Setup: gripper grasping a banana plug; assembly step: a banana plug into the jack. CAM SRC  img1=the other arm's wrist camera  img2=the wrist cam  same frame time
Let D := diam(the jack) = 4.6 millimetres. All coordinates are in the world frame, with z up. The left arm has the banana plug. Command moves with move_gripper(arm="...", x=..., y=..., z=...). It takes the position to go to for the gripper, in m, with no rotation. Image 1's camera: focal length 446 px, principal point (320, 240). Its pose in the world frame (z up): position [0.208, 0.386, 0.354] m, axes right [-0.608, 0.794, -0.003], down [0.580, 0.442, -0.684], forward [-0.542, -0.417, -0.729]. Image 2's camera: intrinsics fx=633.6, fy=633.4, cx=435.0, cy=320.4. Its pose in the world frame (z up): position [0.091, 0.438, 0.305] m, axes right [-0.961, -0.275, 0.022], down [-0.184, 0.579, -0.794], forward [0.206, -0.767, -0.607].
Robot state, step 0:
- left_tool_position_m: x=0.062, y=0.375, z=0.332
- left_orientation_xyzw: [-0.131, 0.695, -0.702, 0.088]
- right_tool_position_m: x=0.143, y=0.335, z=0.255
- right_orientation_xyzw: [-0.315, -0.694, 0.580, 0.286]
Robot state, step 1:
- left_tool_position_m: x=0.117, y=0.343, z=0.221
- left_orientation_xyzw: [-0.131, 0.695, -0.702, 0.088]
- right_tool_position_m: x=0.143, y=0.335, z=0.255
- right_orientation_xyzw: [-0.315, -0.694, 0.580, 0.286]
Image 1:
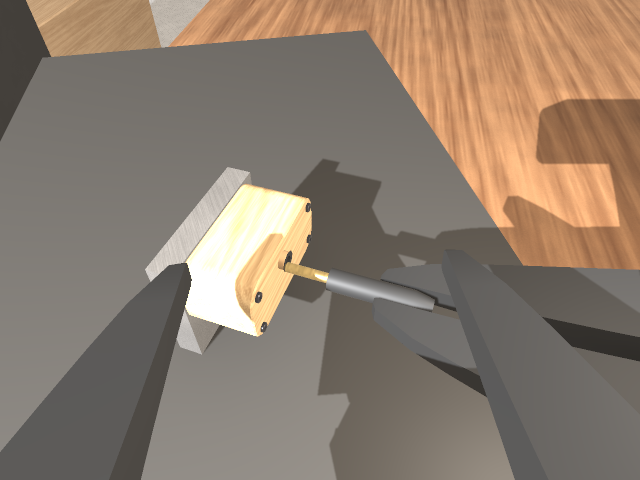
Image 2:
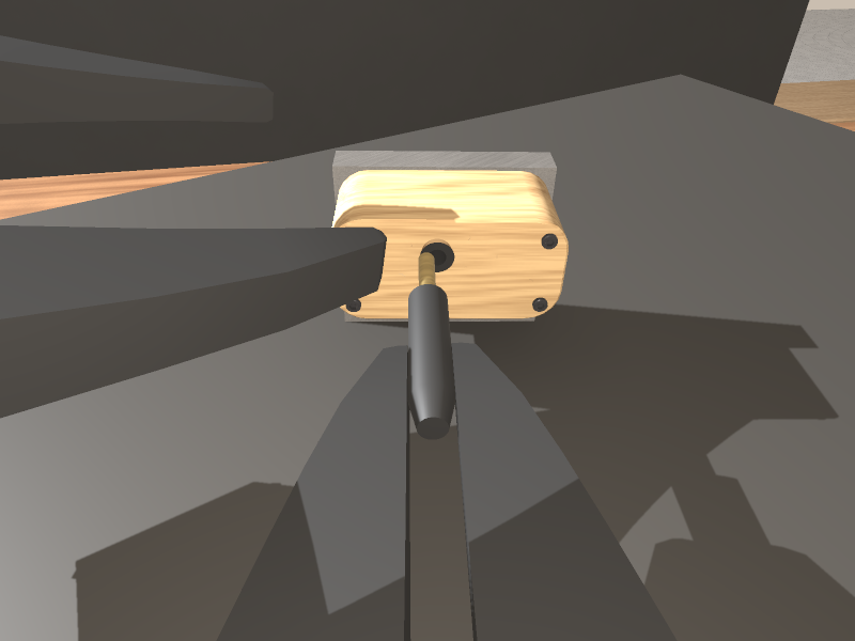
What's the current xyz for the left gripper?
x=0.117, y=0.343, z=0.221

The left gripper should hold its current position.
move_gripper(arm="left", x=0.117, y=0.343, z=0.221)
